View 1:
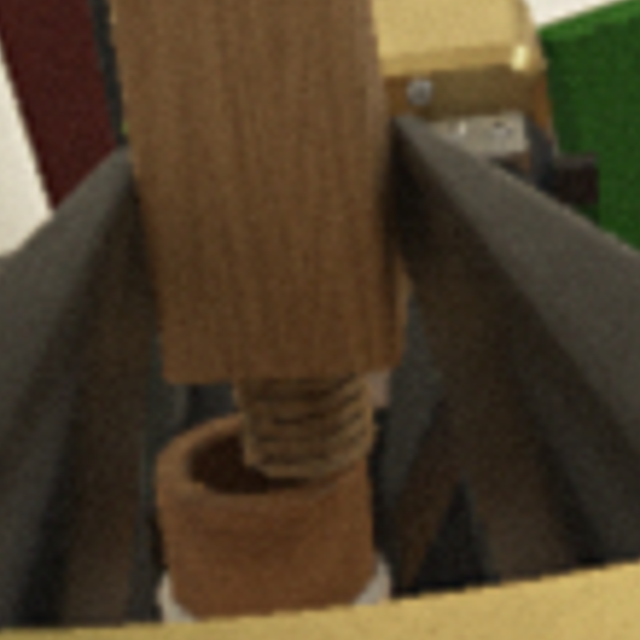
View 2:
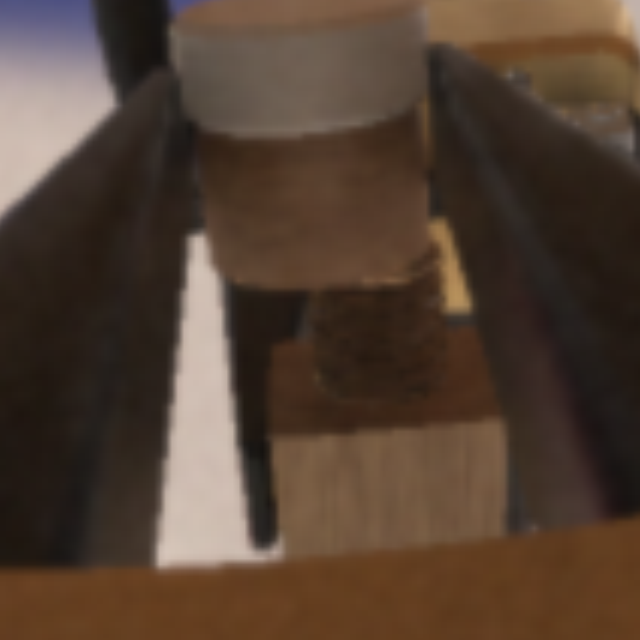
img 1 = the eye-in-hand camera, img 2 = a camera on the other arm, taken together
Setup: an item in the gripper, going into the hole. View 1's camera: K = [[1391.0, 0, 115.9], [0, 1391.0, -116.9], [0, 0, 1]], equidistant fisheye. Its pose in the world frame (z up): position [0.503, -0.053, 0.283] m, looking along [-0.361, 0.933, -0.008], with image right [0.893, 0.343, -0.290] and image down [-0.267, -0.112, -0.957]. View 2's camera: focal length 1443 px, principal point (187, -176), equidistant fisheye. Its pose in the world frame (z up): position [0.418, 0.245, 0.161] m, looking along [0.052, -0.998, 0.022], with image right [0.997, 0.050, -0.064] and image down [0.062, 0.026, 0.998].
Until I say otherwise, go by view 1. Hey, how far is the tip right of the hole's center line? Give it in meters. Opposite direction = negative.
0.0061
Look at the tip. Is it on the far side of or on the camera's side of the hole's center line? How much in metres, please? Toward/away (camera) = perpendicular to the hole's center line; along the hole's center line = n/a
camera's side, 0.0003 m
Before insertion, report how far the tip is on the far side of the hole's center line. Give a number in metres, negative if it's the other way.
-0.0003
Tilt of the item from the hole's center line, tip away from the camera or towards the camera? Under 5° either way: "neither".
neither
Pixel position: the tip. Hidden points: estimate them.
(309, 448)
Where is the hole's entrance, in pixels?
(258, 456)
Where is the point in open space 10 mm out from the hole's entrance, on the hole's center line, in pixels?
(249, 382)
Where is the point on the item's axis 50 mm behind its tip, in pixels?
(254, 45)
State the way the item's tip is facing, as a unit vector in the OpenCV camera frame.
[0.16, 0.98, 0.09]
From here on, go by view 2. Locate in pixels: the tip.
(374, 251)
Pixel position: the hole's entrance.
(319, 251)
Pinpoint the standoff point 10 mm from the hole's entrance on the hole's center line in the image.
(326, 331)
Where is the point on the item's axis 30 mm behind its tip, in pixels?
(386, 479)
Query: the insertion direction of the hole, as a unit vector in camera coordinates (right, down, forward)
[-0.10, -0.99, -0.03]
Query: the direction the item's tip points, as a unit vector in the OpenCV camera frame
[-0.09, -0.99, -0.06]
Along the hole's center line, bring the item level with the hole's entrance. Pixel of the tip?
(373, 248)
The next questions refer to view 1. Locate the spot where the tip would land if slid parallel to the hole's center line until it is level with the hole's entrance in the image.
(310, 451)
